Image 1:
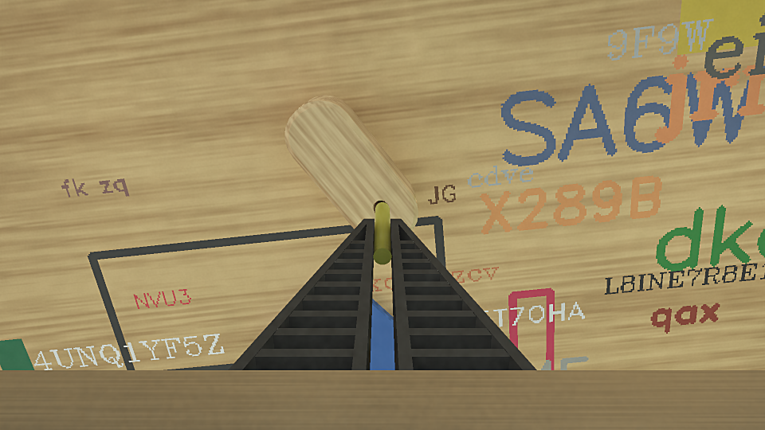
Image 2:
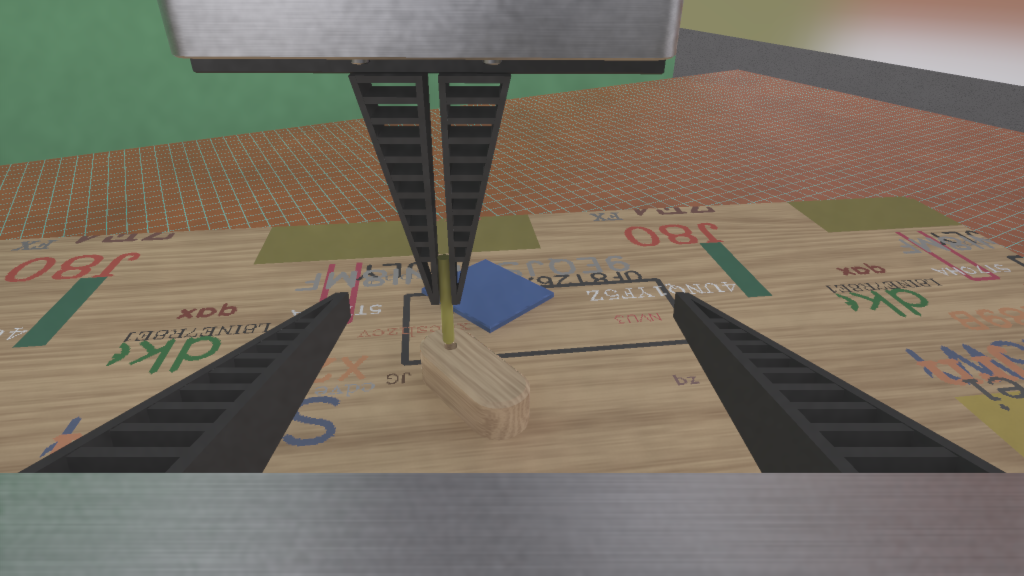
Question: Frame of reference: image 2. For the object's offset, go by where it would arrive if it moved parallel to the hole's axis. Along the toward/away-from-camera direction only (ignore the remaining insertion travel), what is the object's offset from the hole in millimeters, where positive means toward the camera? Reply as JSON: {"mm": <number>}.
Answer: {"mm": 0.9}
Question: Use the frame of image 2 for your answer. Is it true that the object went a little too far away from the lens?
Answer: No
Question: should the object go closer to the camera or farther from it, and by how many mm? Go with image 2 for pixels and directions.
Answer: farther from the camera, 0.9 mm
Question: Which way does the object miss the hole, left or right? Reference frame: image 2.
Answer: left
